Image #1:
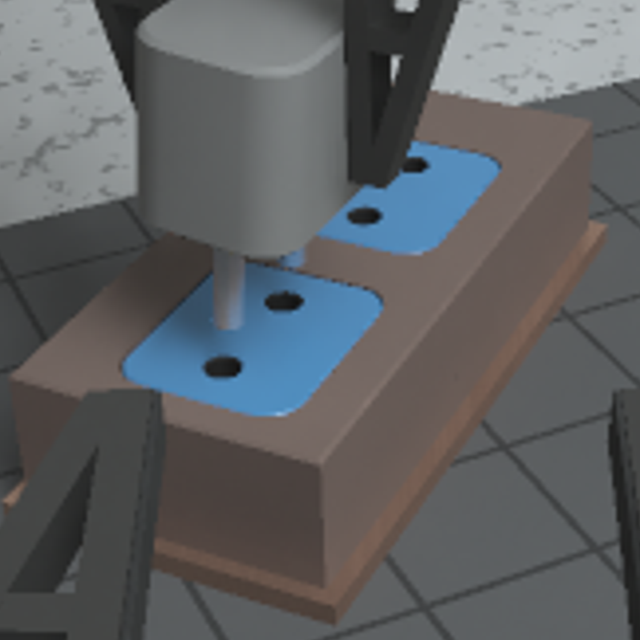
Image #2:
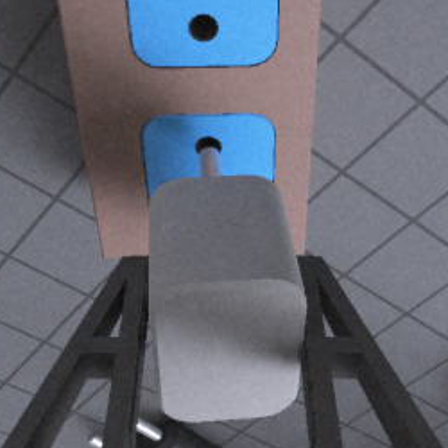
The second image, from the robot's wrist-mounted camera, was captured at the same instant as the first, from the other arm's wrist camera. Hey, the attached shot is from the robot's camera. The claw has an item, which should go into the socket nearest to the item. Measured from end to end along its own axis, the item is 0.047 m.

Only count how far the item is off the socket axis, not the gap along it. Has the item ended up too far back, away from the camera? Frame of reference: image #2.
No
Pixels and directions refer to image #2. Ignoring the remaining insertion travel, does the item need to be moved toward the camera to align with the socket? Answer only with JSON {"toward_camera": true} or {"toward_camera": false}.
{"toward_camera": false}
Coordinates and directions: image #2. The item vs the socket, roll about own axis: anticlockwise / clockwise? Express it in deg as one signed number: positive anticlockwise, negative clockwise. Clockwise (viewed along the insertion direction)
-1.3
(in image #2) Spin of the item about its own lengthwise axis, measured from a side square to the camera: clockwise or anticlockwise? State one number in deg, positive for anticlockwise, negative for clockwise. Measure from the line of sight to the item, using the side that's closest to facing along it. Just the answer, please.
-4.4
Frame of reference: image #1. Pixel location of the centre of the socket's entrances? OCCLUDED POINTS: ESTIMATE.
(254, 333)
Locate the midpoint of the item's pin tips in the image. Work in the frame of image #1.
(260, 292)
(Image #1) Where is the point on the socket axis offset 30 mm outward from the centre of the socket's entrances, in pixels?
(243, 154)
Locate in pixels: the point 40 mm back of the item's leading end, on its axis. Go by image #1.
(268, 48)
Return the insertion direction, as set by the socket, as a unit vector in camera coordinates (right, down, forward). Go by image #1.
[0.01, 0.86, 0.51]
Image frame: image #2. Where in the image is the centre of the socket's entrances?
(209, 181)
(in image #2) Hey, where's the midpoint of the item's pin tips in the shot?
(209, 190)
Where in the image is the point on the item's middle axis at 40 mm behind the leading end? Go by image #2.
(225, 329)
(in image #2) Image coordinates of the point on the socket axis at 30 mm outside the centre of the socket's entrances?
(207, 275)
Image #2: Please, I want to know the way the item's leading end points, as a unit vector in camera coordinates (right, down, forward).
[-0.08, -0.62, 0.78]
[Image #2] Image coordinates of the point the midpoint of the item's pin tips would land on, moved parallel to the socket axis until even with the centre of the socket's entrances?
(209, 173)
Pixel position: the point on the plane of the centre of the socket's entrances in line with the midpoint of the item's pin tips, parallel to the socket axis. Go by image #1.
(262, 326)
